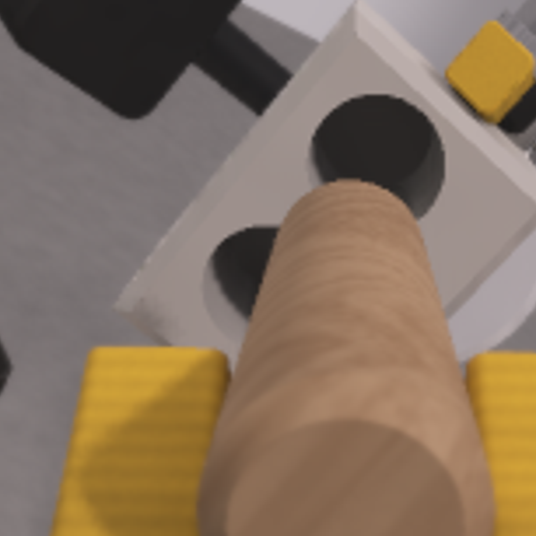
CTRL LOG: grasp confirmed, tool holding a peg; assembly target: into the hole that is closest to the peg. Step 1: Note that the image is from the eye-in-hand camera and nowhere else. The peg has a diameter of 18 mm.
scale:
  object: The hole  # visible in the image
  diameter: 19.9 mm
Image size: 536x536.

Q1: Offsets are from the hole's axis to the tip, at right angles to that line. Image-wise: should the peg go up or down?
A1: Up

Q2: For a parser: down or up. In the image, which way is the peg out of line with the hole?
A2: down

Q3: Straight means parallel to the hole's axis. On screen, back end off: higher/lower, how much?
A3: Higher, 2.3°

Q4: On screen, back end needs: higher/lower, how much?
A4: Lower, 2.3°

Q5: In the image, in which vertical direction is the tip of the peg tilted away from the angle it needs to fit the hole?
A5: Down

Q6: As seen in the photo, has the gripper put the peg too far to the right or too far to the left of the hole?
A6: It has put it too far to the left.
